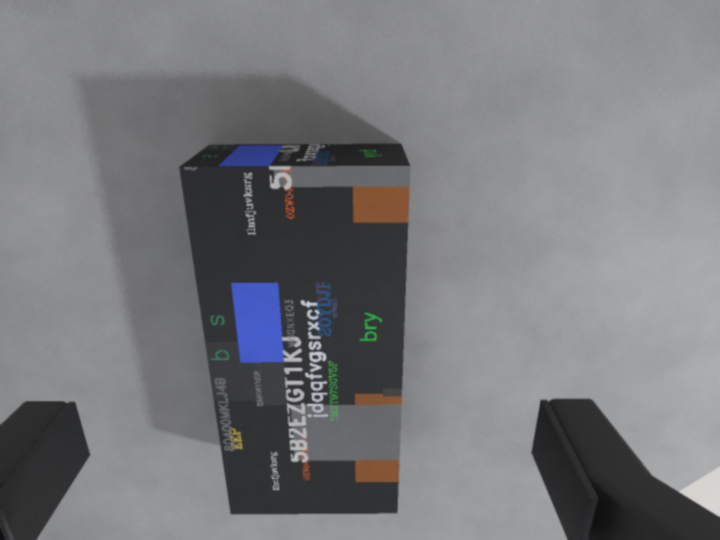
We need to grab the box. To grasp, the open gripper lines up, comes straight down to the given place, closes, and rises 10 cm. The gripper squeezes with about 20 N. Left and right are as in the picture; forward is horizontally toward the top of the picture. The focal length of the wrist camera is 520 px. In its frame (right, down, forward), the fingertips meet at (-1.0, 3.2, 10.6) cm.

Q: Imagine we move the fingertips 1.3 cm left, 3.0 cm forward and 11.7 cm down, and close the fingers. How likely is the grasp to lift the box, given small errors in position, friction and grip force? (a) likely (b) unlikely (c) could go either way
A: a

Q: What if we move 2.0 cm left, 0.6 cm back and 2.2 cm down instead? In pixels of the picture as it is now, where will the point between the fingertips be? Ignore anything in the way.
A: (237, 386)

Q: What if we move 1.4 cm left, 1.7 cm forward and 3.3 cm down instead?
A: (261, 280)

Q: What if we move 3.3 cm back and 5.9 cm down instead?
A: (328, 382)
